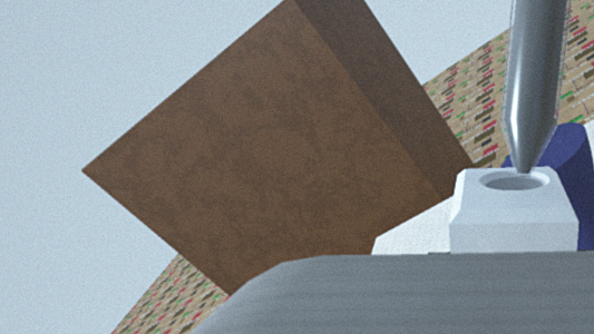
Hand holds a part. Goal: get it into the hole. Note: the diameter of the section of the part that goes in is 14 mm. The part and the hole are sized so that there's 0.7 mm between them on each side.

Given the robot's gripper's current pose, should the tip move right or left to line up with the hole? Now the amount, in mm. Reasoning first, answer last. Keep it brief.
Tip at [522, 176], hole at [513, 179]
Gap along the axis ≈ 3.3 mm
Pushed straight in, it lands at [522, 189]
Its miss has a component of 9.0 px right
Scale that way ≈ 3.91 px/mm
Offset = 9.0 / 3.91 = 2.3 mm
Final answer: left, 2.3 mm

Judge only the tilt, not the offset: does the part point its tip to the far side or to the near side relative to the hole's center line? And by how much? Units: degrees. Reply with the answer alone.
near side, 20°

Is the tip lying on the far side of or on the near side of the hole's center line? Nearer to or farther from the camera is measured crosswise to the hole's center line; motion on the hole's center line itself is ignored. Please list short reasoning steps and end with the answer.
Tip at [522, 176], hole at [513, 179]
Gap along the axis ≈ 3.3 mm
Pushed straight in, it lands at [522, 189]
Its miss has a component of 9.7 px to the near side
Scale that way ≈ 1.17 px/mm
Offset = 9.7 / 1.17 = 8.3 mm
Final answer: near side

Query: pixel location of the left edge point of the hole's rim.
[484, 179]

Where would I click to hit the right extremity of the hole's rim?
[543, 179]

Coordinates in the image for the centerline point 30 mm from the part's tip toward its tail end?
[536, 49]

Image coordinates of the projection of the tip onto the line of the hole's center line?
[513, 167]
